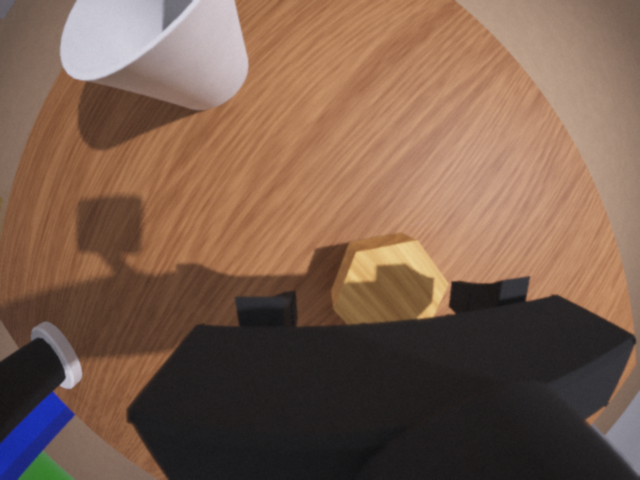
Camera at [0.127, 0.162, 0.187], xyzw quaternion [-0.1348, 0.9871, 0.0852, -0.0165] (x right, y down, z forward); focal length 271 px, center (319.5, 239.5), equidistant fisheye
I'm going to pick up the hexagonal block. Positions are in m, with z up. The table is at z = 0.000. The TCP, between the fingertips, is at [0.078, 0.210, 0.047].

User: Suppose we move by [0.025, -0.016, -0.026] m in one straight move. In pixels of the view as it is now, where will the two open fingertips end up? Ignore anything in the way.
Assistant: [268, 254] and [409, 249]

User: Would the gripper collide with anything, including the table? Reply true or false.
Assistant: true

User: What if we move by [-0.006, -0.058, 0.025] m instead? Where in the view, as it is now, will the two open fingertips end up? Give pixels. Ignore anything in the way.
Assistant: [341, 210] and [513, 208]

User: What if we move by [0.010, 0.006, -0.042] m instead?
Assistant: [284, 285] and [409, 278]

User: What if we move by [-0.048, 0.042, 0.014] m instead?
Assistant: [357, 392] and [488, 369]

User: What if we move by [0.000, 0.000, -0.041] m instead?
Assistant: [301, 281] and [425, 274]
